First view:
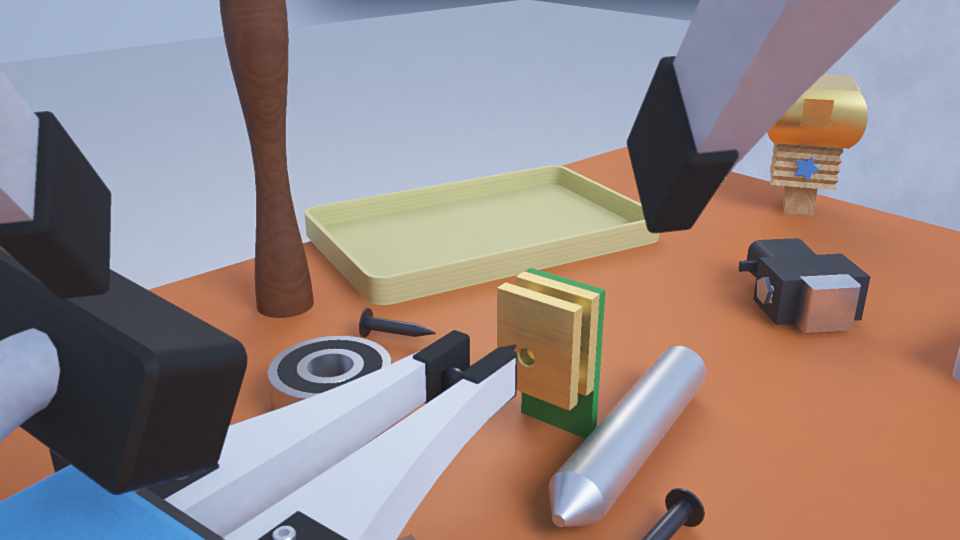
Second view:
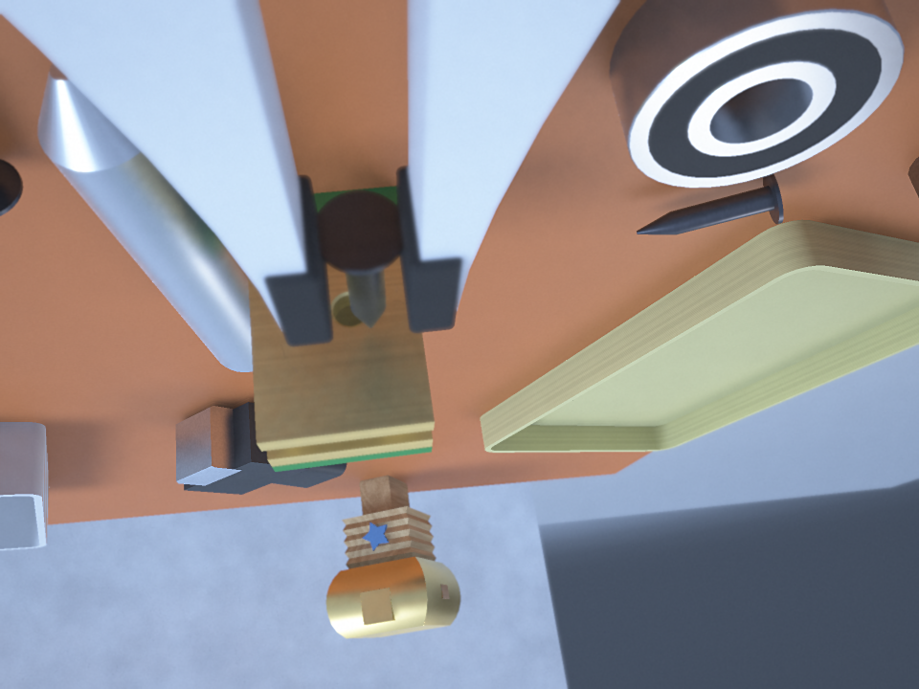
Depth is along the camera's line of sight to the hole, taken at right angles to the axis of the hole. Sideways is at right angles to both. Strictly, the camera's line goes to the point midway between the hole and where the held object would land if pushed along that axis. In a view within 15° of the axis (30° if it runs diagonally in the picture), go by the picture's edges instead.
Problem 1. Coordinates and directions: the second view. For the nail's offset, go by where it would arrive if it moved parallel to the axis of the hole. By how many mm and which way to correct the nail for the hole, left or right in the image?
3.2 mm left
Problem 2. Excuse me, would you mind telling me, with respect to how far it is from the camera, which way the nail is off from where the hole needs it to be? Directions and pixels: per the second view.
Too near the camera
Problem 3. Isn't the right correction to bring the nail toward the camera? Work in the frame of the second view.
No
